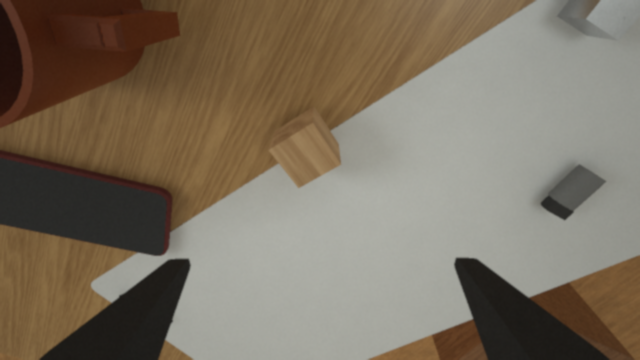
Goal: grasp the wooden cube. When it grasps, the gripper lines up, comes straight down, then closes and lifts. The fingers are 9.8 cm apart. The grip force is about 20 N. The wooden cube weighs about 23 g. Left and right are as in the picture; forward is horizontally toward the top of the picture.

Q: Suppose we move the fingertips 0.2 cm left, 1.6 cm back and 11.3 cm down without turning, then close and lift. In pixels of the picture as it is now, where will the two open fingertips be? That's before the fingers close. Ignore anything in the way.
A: (248, 163) and (389, 162)

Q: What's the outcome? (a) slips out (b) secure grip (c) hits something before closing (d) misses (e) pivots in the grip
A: a
